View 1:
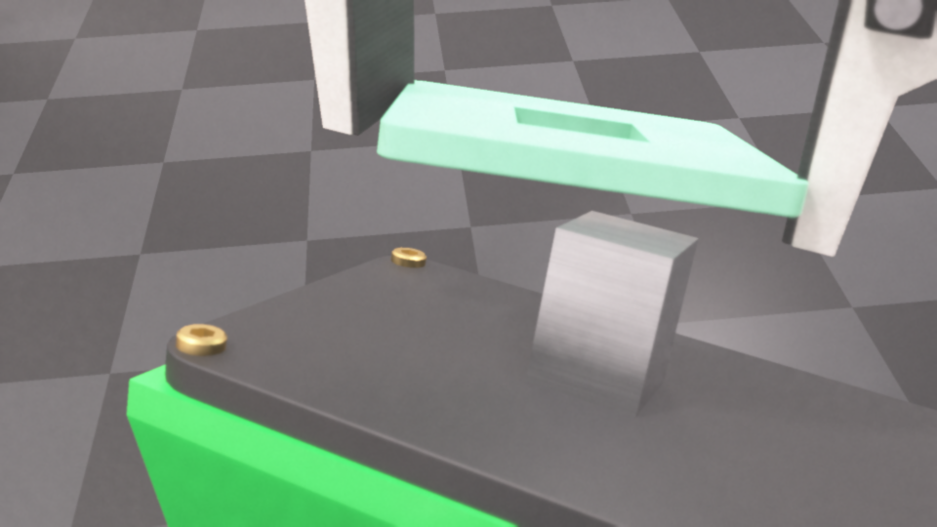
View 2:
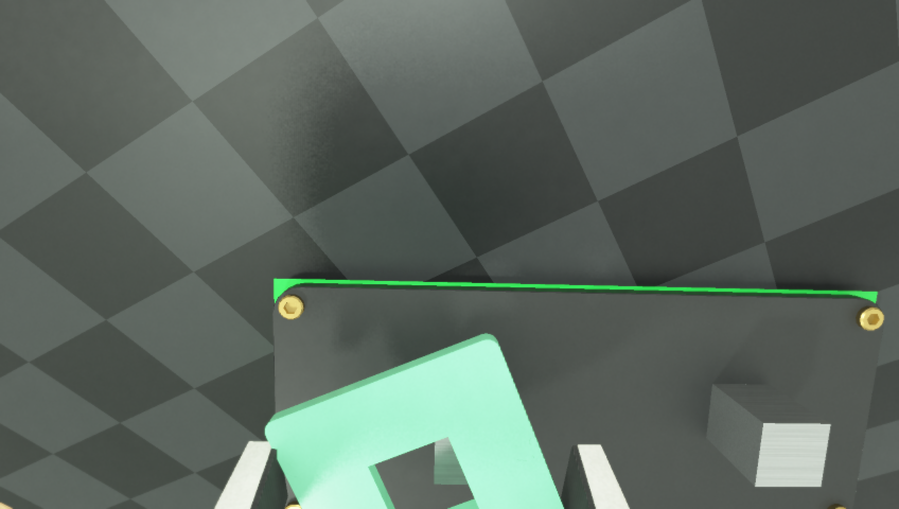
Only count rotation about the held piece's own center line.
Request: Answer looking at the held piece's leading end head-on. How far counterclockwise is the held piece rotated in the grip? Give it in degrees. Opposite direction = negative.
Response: -23
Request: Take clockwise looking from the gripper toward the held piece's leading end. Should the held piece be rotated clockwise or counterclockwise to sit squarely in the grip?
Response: Clockwise
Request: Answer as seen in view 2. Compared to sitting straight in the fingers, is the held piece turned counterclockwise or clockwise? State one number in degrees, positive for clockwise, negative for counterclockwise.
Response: -23
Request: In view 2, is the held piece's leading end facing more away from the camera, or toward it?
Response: Away
